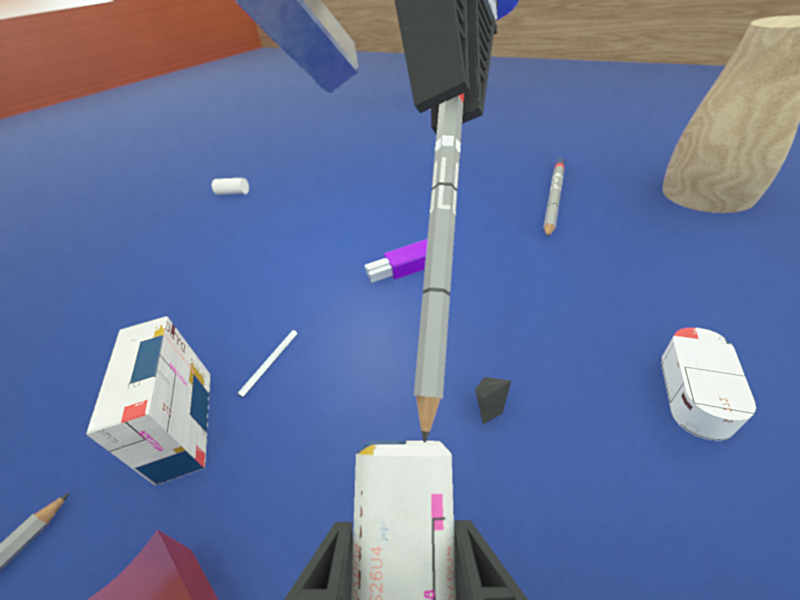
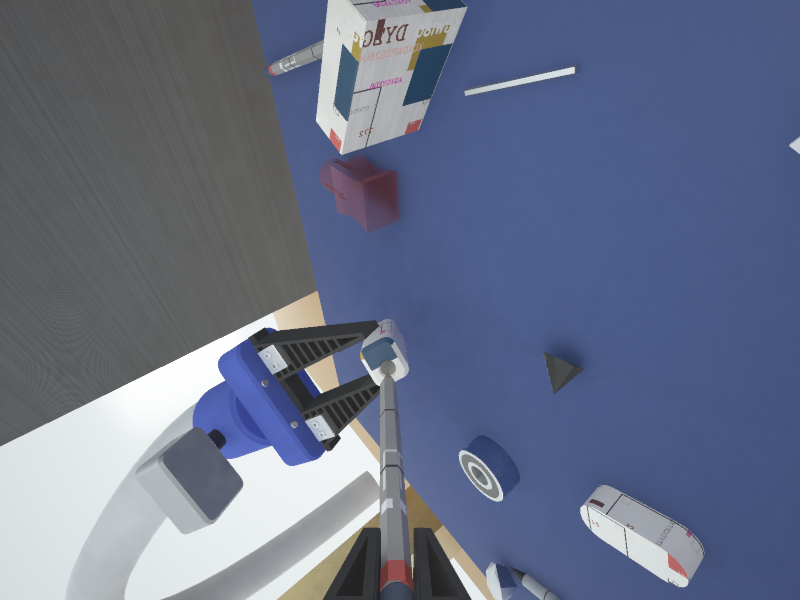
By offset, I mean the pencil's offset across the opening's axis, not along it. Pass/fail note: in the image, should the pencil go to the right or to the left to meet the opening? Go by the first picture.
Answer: To the left

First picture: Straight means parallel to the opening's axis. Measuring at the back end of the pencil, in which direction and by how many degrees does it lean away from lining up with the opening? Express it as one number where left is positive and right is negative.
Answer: -6°

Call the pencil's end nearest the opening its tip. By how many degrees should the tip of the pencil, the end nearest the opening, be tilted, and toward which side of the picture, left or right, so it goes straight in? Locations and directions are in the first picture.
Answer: 6° to the right

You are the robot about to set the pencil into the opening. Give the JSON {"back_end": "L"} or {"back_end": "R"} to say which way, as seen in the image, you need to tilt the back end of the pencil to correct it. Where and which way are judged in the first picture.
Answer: {"back_end": "L"}

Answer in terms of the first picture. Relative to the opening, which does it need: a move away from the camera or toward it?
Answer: away

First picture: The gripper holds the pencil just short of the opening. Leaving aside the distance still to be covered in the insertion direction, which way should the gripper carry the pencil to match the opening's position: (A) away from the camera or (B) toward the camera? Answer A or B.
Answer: A

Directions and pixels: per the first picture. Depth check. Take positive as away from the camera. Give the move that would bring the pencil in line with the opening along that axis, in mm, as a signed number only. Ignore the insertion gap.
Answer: +1.3
